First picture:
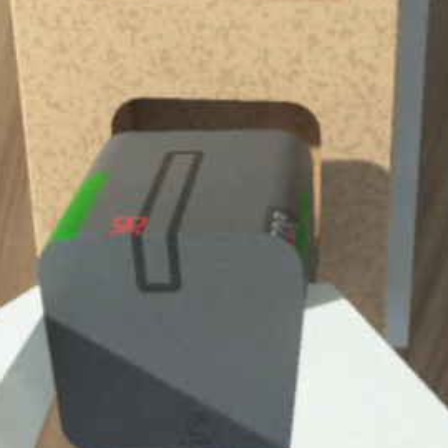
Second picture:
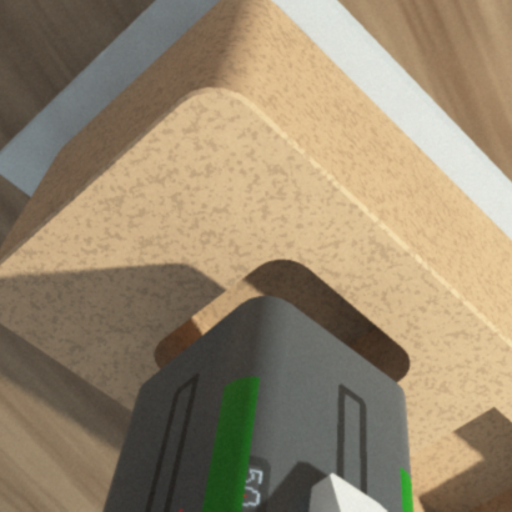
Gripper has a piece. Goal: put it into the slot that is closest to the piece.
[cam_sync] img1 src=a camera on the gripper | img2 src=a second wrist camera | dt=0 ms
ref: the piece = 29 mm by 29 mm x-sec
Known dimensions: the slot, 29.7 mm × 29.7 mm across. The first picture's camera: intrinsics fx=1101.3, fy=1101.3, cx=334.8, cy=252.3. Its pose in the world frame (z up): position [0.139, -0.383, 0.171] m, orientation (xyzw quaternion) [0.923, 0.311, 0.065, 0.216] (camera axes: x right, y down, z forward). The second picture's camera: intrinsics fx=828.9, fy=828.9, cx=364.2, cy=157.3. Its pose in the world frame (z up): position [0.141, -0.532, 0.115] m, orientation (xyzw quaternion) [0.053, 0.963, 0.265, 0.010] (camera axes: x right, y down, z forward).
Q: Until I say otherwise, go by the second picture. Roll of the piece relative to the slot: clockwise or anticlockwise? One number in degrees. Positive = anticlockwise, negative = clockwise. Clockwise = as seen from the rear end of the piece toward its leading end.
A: 3

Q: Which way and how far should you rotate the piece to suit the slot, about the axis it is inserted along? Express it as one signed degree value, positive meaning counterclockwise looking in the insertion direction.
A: -3°

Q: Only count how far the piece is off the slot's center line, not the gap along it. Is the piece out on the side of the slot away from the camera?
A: No

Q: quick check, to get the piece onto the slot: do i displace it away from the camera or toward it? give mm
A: away from the camera, 1 mm
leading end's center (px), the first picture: (210, 229)
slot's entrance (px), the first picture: (217, 197)
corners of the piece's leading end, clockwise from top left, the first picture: (94, 132), (312, 129), (318, 319), (117, 321)
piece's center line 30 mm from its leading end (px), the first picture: (180, 340)
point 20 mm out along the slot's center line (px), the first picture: (200, 258)
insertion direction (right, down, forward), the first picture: [0.02, -0.44, 0.90]
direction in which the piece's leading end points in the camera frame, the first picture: [0.02, -0.44, 0.90]
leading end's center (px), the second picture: (272, 399)
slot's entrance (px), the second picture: (282, 360)
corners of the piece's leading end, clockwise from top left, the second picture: (124, 399), (264, 284), (419, 399), (278, 495)
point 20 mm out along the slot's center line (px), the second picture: (271, 473)
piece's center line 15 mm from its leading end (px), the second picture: (261, 491)
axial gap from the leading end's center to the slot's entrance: 8 mm
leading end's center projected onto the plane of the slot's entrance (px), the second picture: (276, 356)
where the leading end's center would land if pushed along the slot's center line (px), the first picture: (217, 205)
